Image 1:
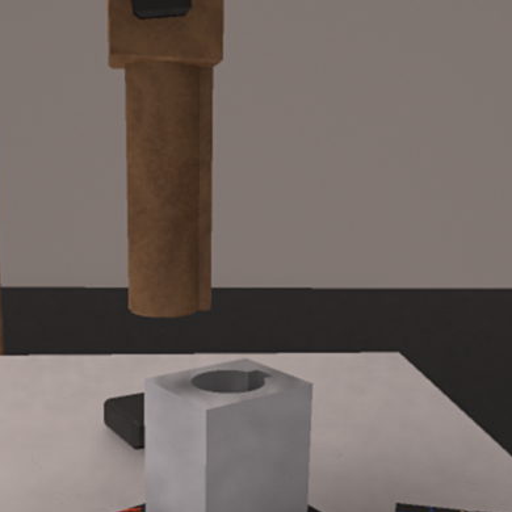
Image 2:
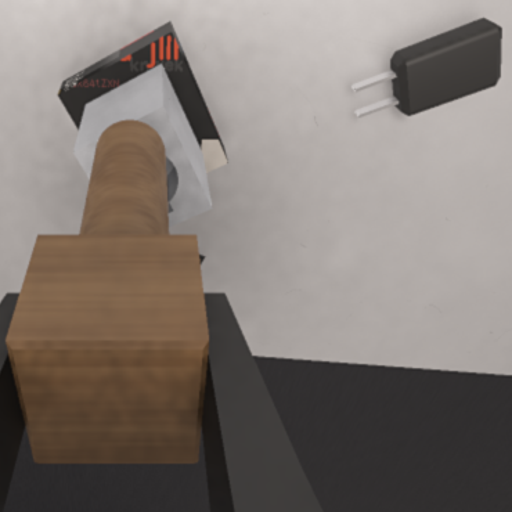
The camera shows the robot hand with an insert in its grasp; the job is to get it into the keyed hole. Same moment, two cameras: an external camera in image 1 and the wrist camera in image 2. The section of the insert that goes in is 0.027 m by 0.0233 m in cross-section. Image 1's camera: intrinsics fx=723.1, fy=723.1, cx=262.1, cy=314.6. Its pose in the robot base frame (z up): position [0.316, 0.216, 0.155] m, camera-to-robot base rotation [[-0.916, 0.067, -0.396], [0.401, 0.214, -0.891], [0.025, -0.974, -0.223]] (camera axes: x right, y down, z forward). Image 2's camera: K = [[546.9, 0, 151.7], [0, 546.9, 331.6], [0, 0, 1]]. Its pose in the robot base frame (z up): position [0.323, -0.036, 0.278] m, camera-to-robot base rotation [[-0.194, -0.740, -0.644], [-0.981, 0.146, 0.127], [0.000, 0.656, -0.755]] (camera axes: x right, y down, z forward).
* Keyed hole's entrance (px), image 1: (228, 381)
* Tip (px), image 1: (164, 310)
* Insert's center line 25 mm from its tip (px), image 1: (163, 235)
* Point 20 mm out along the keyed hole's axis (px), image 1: (229, 326)
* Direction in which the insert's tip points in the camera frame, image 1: [-0.02, 0.97, 0.22]
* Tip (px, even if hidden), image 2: (130, 153)
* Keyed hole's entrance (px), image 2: (145, 181)
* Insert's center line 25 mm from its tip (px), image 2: (128, 188)
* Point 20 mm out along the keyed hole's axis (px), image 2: (144, 205)
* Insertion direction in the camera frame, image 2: [0.00, -0.66, 0.75]
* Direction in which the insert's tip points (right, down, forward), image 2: [0.00, -0.66, 0.75]
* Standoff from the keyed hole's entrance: 27.5 mm
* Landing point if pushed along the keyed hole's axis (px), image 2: (132, 123)
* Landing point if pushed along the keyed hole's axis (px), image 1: (164, 388)
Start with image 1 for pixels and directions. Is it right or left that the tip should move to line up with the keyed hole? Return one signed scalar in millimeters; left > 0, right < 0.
-22.3
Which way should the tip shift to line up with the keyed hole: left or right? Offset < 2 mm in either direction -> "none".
Right
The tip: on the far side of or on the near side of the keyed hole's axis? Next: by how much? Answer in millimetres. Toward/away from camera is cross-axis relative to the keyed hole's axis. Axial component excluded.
7.3 mm to the near side
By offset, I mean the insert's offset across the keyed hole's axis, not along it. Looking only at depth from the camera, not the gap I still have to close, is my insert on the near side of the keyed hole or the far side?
It's on the near side.
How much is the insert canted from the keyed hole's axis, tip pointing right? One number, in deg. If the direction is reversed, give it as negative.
0
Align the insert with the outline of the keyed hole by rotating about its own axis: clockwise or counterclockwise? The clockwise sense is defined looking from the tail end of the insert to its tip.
Counterclockwise
